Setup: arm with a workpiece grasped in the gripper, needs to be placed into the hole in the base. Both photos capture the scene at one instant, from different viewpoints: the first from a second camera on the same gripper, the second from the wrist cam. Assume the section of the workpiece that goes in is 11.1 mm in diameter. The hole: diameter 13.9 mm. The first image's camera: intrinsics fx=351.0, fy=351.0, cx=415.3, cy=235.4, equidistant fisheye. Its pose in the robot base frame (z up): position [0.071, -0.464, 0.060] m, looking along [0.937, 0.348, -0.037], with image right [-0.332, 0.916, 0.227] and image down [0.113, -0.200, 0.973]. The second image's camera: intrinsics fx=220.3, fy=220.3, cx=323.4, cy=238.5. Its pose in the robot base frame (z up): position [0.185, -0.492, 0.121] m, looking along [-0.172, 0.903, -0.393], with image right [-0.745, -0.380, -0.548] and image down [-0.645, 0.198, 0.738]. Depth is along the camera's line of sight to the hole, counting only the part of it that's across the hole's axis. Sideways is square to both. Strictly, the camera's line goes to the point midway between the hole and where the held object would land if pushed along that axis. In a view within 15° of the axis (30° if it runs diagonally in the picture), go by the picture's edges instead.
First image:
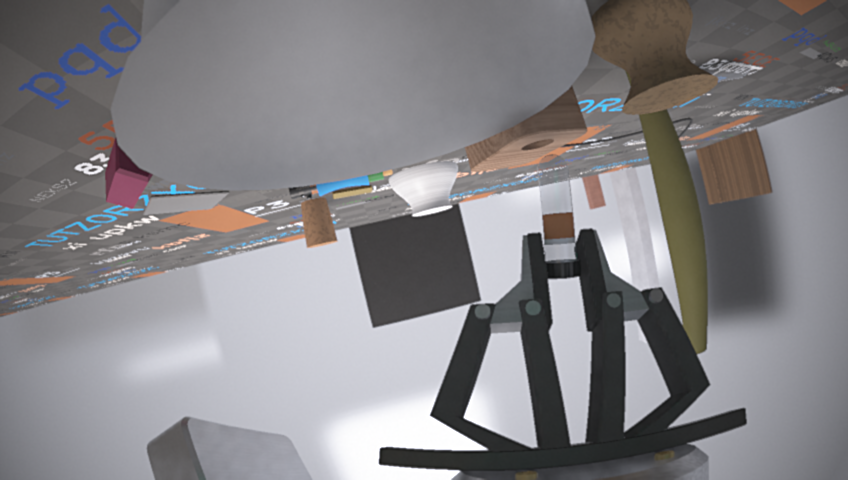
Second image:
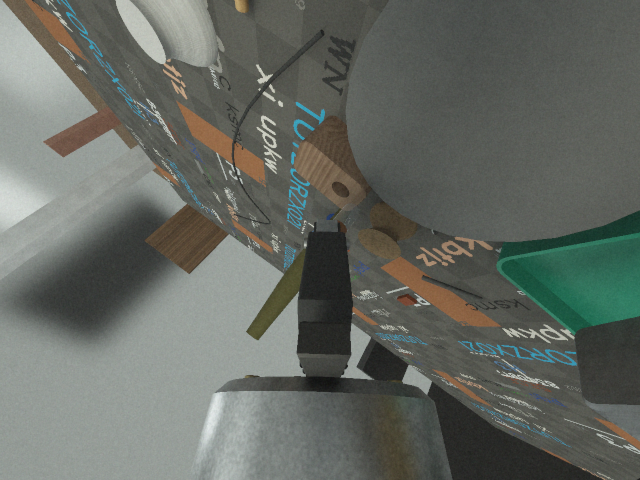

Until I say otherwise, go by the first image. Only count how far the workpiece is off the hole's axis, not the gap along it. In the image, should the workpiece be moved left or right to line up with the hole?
Left

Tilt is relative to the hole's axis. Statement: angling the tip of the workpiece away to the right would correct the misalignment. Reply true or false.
false

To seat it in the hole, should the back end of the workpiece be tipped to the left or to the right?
right

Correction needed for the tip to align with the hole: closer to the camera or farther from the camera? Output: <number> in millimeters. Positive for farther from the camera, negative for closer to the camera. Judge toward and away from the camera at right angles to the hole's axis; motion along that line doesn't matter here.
15.1

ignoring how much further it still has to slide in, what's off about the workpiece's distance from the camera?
it's too close
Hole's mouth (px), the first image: (537, 144)
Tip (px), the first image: (551, 154)
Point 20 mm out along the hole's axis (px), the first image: (551, 193)
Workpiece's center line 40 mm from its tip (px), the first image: (561, 269)
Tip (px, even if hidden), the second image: (354, 207)
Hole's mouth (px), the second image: (340, 189)
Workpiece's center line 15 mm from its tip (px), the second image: (343, 221)
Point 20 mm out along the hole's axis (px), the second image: (324, 210)
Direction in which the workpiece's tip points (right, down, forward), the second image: [0.54, -0.66, 0.53]
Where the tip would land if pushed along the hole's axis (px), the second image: (360, 199)
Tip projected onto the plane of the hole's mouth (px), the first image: (544, 134)
